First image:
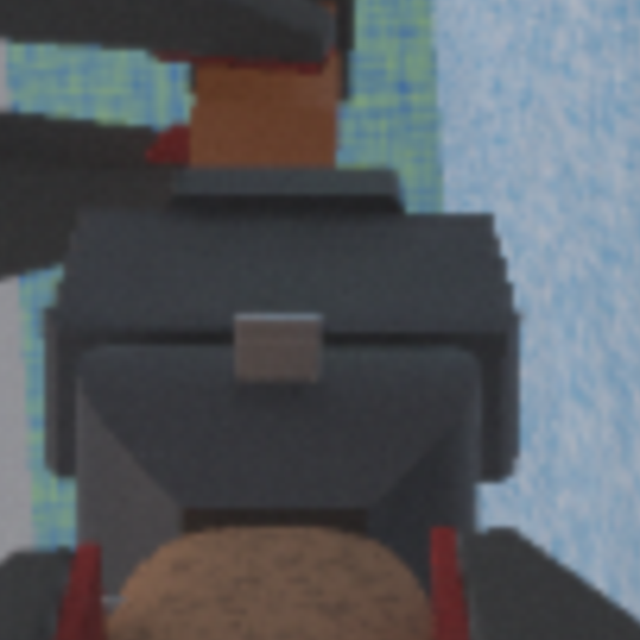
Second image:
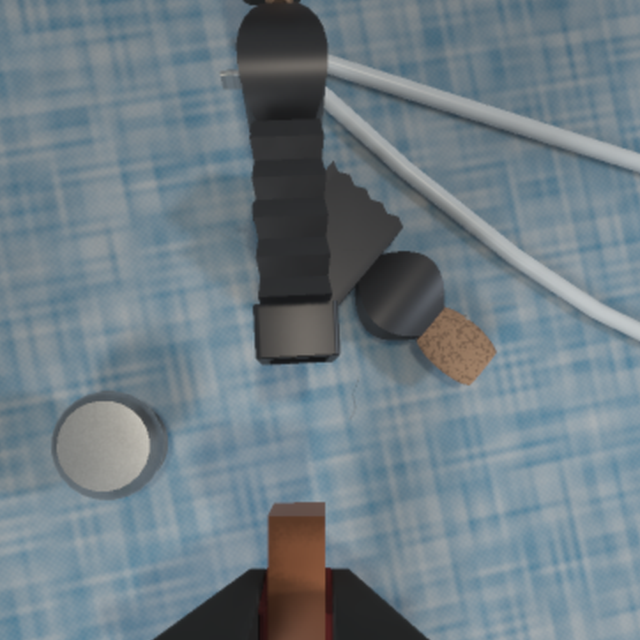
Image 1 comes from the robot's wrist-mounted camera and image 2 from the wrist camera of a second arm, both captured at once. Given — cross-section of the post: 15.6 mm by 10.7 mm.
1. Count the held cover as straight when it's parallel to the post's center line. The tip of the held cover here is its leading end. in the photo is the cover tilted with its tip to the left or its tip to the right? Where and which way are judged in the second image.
right
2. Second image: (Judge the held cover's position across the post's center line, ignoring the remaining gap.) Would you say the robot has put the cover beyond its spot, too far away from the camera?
Yes
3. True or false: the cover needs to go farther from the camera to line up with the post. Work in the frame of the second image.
False
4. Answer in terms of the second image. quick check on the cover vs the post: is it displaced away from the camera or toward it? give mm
away from the camera, 2.8 mm
